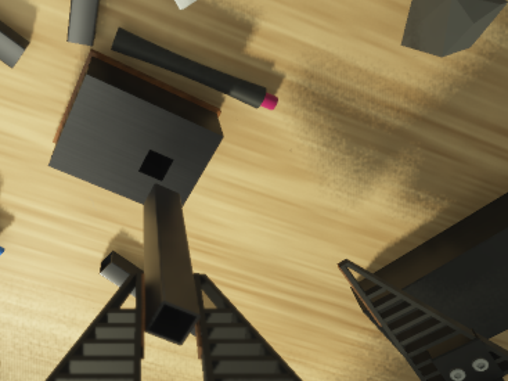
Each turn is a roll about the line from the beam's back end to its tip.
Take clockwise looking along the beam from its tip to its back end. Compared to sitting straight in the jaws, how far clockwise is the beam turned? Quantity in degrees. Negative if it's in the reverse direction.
-26
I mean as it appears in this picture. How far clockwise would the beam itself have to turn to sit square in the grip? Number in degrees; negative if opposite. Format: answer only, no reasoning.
-26
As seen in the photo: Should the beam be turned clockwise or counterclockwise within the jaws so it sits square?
counterclockwise
